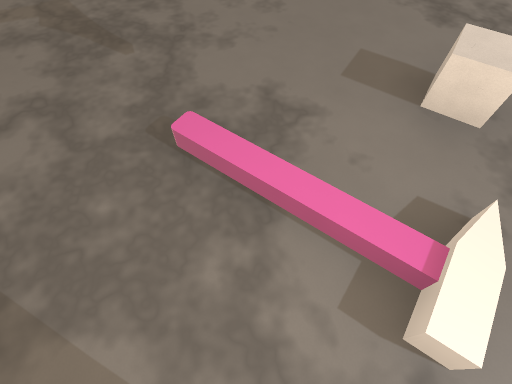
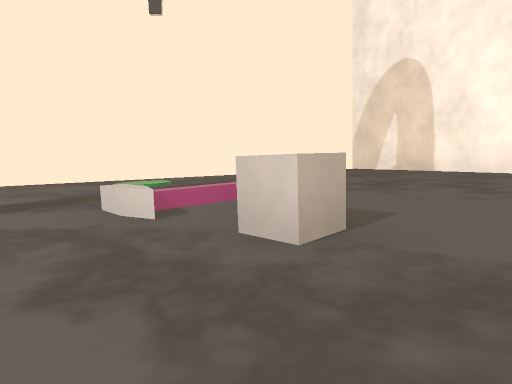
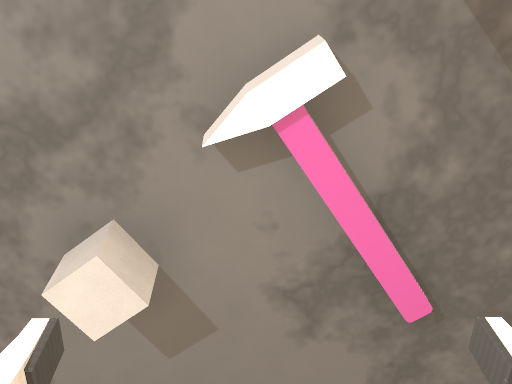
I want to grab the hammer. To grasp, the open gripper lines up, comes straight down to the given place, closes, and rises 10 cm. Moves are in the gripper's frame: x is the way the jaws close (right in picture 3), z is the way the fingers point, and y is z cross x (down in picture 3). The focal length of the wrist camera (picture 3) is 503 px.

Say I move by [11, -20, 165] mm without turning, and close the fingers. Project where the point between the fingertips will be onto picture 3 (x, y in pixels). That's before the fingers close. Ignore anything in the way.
[273, 97]

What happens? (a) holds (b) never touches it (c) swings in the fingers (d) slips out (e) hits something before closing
a

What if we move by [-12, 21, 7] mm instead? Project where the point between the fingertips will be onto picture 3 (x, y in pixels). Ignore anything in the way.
[225, 374]

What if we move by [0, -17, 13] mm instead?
[269, 250]

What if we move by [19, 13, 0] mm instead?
[338, 370]
